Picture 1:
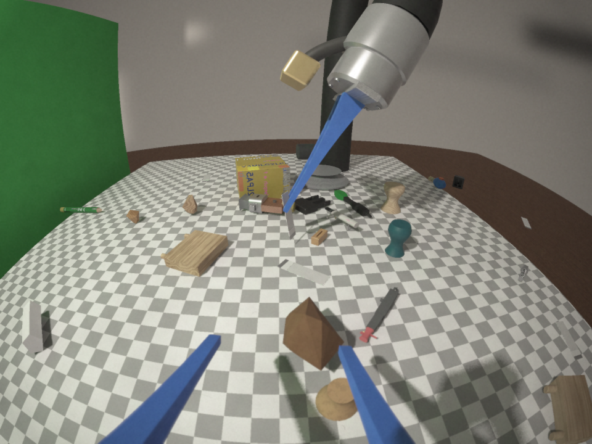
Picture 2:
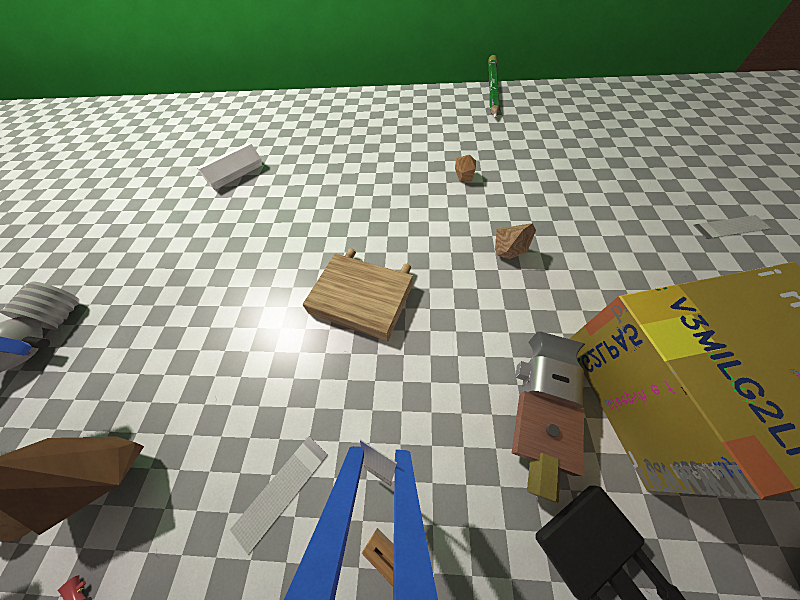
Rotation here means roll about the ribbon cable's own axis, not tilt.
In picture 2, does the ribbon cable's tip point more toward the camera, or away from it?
away

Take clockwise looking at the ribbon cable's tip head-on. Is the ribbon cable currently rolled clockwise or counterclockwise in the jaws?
counterclockwise
